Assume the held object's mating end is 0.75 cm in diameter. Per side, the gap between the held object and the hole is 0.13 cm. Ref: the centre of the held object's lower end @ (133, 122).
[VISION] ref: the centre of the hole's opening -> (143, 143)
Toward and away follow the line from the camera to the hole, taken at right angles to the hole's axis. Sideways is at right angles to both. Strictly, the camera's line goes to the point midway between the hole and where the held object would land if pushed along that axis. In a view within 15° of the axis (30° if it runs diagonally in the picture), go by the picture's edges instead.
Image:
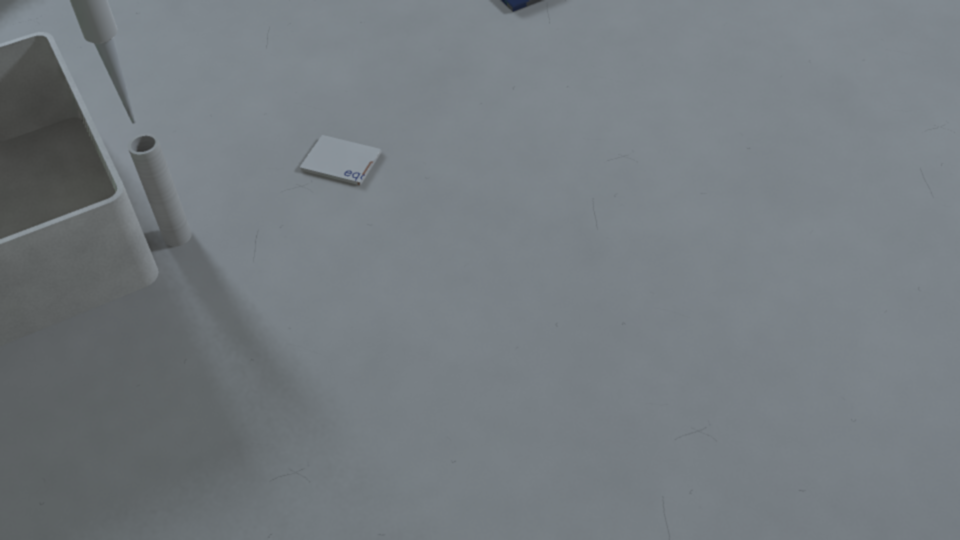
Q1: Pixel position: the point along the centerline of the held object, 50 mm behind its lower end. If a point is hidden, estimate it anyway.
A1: (95, 19)
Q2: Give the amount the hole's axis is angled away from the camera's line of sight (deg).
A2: 51 degrees
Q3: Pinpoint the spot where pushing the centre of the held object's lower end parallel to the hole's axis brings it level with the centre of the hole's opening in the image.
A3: (142, 145)
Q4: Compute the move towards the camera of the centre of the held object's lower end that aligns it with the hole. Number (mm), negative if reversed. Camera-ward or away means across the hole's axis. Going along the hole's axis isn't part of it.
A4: -1
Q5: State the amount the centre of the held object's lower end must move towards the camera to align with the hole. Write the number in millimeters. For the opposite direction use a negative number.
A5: -1
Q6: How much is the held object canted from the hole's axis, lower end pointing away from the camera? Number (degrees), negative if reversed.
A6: 0
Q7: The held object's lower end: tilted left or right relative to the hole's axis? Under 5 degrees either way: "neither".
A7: neither
